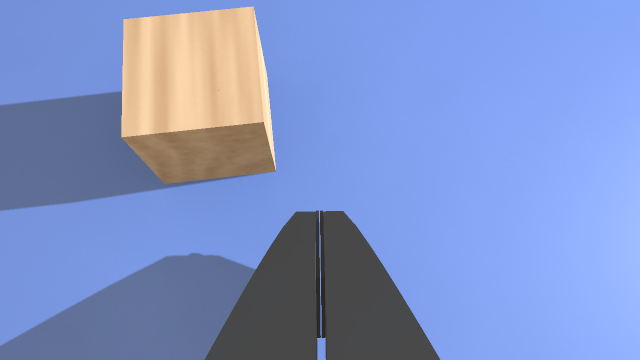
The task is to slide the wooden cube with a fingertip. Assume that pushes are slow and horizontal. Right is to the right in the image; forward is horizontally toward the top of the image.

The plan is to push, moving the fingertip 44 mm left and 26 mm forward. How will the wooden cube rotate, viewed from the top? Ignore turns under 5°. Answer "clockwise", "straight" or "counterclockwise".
clockwise
